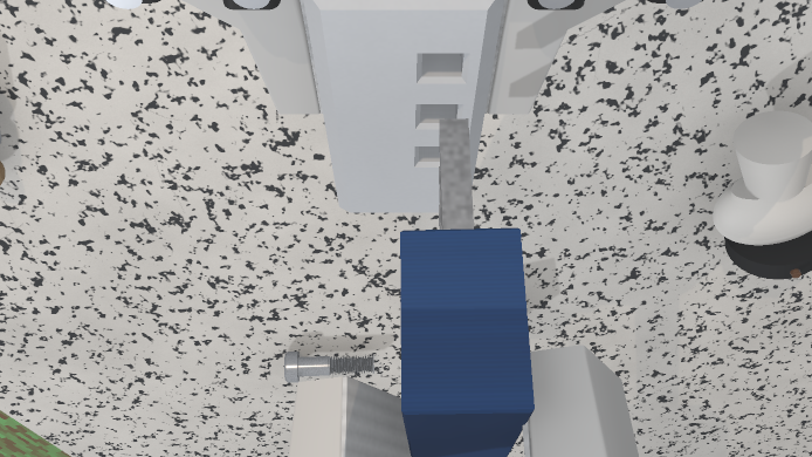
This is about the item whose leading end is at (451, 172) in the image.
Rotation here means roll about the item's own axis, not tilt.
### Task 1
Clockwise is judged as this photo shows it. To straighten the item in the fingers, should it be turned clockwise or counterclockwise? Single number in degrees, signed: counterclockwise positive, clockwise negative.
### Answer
24
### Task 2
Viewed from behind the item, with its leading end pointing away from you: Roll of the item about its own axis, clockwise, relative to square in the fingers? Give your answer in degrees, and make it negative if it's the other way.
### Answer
24
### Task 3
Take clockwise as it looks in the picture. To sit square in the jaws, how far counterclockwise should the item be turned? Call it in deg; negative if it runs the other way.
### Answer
24
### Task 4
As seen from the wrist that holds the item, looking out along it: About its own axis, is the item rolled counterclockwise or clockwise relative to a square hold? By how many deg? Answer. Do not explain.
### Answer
Clockwise, 24°
